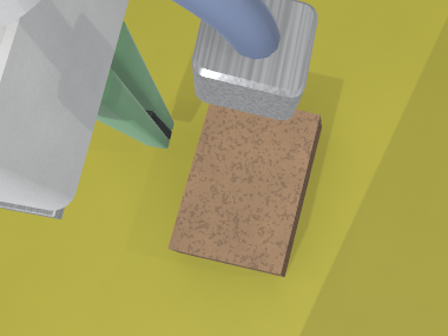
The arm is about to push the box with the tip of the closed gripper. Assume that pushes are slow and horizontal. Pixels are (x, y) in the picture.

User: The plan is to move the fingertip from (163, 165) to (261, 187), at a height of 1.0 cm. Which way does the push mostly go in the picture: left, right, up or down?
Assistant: right

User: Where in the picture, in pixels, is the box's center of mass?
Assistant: (249, 184)

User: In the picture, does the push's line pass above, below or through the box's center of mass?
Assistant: Through it

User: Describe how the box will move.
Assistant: It slides along with almost no turn.
